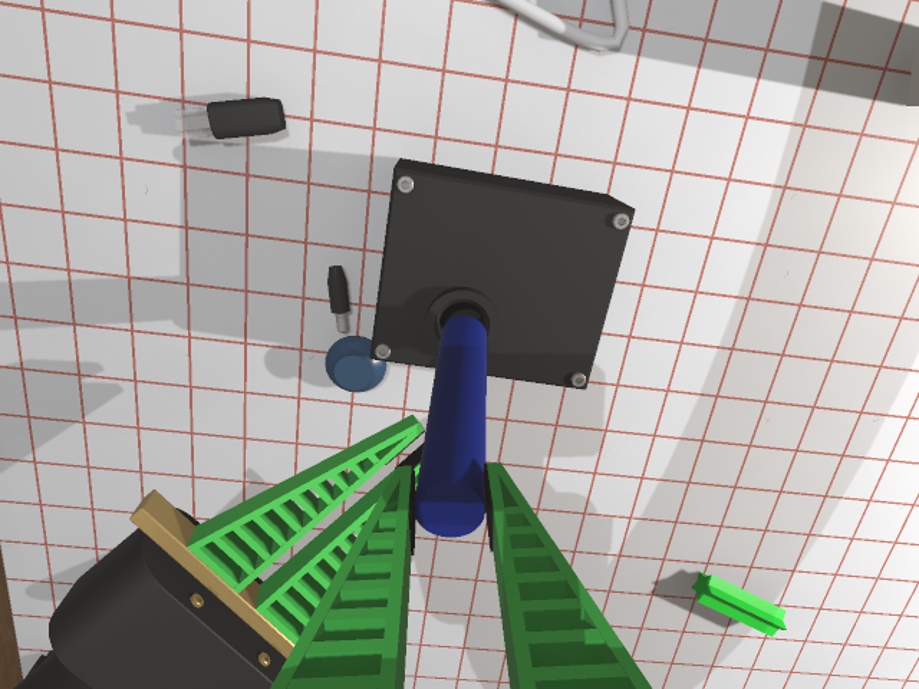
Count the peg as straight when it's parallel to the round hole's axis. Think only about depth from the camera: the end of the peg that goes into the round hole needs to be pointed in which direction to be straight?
Away from the camera

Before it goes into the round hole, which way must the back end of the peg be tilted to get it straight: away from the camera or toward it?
The back end must be tilted 5° toward the camera.

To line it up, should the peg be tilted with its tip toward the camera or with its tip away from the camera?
Tilt it 5° with its tip away from the camera.

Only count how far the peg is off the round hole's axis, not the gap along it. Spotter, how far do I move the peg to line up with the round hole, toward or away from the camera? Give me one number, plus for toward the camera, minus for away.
+2.4 mm

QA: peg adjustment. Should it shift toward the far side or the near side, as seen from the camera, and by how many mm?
Near side, 2.4 mm

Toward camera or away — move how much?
2.4 mm toward the camera.

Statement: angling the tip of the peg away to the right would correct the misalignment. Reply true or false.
false

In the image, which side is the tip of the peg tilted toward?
Right

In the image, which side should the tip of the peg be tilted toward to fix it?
Left
